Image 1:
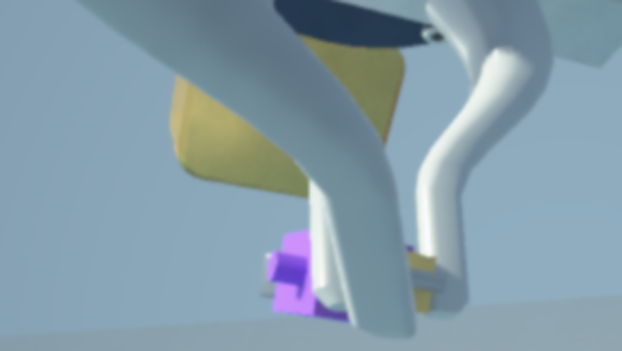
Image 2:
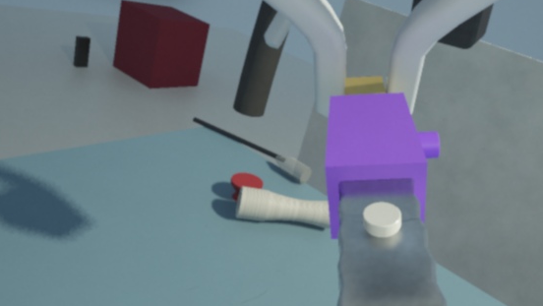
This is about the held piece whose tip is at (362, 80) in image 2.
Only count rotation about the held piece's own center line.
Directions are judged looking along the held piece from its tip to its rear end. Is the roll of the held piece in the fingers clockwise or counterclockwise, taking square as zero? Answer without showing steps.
clockwise

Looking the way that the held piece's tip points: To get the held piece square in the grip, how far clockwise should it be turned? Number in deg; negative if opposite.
5

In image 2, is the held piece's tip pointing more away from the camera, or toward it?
away

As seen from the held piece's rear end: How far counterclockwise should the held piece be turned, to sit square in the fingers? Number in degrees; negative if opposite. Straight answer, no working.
-5
